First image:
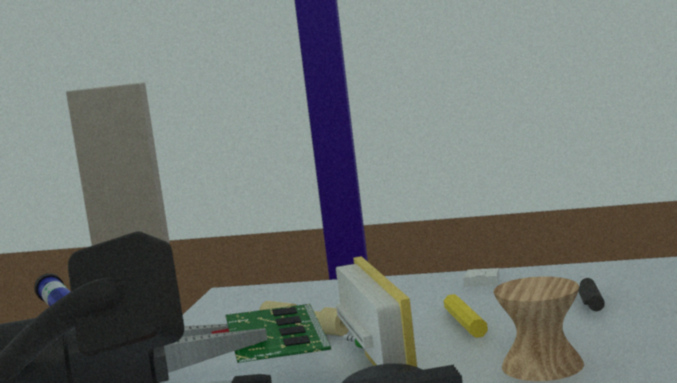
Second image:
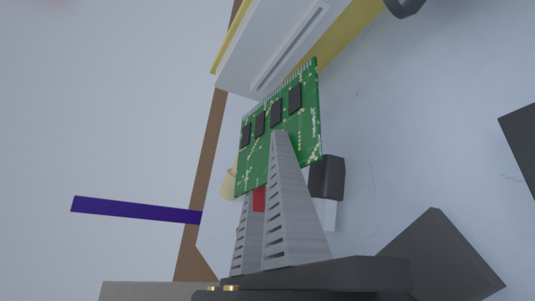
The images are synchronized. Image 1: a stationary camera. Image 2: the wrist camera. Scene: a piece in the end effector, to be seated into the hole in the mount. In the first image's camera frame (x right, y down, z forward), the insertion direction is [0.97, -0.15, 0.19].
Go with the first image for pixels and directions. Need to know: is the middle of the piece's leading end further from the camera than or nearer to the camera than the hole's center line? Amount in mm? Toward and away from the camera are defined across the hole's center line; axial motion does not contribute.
11.4 mm further
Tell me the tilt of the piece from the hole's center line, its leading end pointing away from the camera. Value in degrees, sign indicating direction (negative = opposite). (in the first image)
0
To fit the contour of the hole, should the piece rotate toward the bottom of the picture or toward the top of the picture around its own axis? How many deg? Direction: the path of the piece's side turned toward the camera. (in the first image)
7° up
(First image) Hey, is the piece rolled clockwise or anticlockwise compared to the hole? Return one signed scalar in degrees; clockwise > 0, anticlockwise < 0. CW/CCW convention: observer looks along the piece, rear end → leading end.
7
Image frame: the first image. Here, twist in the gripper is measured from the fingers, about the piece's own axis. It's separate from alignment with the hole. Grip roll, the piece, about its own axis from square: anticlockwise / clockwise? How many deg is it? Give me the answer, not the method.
16° clockwise
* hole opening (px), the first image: [349, 325]
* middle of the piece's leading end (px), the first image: [320, 325]
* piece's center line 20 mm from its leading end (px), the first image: [286, 330]
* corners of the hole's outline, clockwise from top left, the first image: [337, 309], [362, 339], [362, 343], [337, 312]
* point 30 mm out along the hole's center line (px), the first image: [297, 335]
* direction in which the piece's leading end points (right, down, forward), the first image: [0.98, -0.11, 0.19]
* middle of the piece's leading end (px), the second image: [273, 91]
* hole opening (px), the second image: [283, 56]
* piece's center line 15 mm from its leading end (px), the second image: [272, 114]
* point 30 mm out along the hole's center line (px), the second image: [285, 102]
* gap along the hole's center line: 14.6 mm
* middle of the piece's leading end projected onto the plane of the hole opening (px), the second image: [273, 71]
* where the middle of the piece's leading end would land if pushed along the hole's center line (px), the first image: [344, 320]
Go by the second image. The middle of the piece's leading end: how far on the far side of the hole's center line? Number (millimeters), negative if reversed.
10.4
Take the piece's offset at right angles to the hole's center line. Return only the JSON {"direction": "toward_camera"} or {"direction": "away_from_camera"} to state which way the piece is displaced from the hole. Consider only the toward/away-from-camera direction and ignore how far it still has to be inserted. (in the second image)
{"direction": "away_from_camera"}
